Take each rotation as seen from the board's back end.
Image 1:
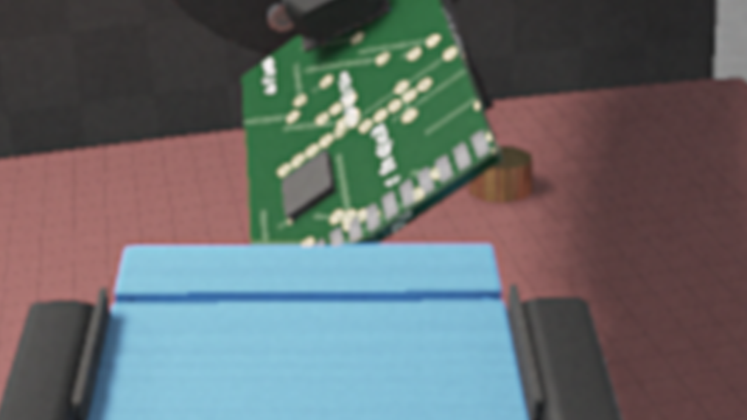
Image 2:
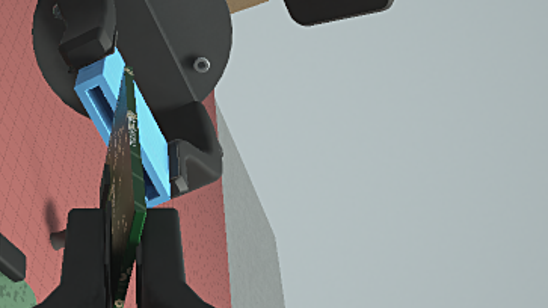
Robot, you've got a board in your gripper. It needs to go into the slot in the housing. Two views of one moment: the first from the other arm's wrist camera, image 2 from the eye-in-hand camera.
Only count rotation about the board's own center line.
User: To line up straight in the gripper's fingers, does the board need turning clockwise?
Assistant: No
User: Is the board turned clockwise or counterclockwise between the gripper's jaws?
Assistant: Clockwise
